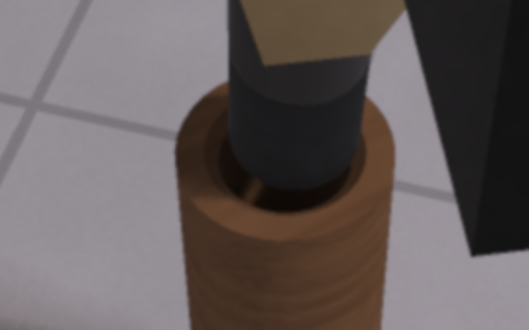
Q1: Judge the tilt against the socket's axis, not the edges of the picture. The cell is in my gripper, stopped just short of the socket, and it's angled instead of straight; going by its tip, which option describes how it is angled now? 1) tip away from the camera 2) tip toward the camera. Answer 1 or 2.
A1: 1
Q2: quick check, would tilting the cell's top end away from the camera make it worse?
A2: no
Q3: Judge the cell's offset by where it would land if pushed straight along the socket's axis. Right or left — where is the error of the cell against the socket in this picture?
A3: Right
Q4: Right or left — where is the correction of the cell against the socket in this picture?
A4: Left
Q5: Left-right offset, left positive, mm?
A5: -0.7 mm
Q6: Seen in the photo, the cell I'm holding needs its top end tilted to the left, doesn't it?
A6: Yes
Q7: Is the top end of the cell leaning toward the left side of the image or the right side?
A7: Right side
